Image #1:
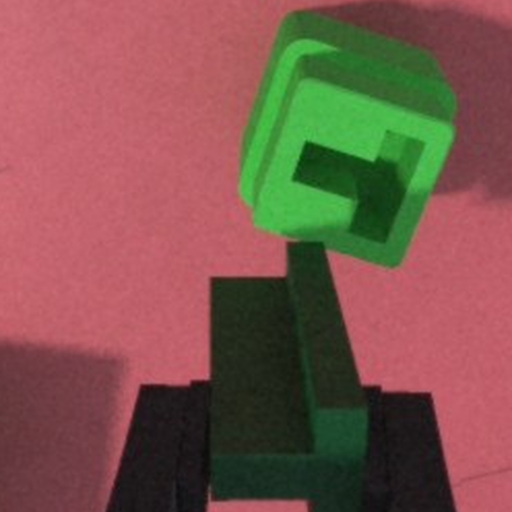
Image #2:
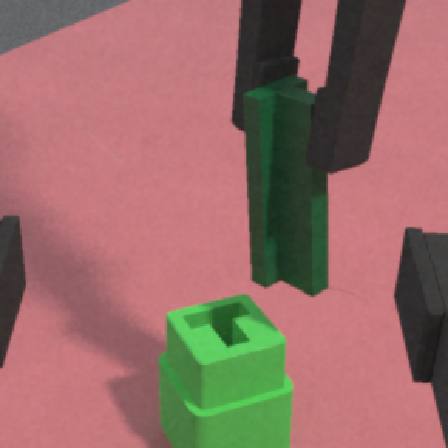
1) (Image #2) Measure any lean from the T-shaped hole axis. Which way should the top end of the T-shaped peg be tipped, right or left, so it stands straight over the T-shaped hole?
It should be tipped right.
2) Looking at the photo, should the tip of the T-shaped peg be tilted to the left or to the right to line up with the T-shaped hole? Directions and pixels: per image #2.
To the left.
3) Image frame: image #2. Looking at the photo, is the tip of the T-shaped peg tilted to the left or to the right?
To the right.
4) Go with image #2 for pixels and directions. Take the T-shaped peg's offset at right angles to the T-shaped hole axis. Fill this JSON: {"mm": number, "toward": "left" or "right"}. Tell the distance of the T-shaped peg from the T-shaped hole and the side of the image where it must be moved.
{"mm": 16, "toward": "left"}
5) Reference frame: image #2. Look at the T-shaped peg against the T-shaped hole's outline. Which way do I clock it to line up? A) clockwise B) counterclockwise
A
